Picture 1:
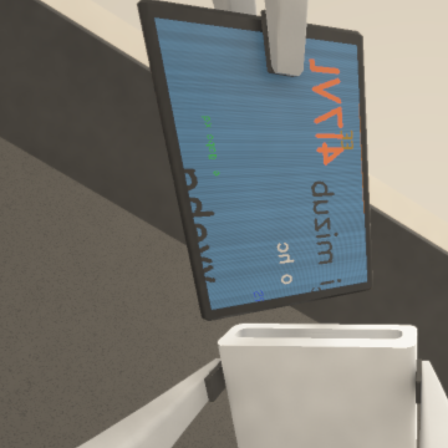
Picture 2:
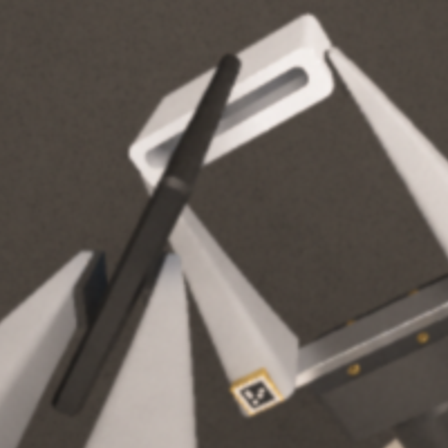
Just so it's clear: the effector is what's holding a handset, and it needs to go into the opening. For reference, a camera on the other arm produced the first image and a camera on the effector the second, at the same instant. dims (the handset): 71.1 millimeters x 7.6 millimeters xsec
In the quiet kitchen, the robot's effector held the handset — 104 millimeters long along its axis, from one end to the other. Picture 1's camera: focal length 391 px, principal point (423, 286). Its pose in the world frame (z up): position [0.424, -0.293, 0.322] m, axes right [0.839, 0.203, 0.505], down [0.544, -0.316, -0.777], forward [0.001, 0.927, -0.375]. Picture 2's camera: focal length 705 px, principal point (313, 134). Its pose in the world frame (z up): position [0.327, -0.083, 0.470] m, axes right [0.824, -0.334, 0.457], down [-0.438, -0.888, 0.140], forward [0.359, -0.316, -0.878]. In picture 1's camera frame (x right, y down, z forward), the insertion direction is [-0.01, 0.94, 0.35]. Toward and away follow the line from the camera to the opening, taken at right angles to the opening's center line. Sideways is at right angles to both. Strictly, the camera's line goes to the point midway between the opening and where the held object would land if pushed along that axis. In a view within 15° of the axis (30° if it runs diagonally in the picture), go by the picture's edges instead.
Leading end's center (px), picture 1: (295, 302)
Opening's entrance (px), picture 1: (319, 333)
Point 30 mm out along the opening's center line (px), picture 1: (313, 267)
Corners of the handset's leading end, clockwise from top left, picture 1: (207, 317), (366, 287), (370, 290), (208, 321)
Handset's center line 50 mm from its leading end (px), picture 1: (282, 182)
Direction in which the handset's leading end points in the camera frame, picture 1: [-0.01, 0.94, 0.35]
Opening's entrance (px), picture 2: (224, 119)
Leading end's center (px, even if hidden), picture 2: (193, 139)
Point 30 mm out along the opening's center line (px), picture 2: (213, 149)
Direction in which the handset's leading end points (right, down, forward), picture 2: [0.01, -0.36, 0.93]
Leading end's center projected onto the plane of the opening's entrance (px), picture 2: (200, 126)
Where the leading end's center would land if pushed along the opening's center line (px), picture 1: (298, 330)
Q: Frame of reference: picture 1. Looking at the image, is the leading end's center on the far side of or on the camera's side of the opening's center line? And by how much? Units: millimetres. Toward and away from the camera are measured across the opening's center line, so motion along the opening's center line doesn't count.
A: Far side, 5.4 mm
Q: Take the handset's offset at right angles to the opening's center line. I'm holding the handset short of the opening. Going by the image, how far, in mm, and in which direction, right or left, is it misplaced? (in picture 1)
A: 8.4 mm, left
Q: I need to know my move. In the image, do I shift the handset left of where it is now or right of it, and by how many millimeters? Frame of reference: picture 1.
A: Right of it, 8.4 mm
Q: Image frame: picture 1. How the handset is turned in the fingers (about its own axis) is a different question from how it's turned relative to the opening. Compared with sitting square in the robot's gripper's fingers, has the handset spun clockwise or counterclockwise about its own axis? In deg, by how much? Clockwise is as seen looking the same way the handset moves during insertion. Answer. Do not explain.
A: Clockwise, 26°
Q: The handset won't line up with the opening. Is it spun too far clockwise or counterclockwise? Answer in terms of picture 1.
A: It's spun 32° too far counterclockwise.
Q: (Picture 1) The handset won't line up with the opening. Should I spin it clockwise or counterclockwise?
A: Spin it 32° clockwise.
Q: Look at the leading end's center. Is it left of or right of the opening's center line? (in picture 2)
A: Left
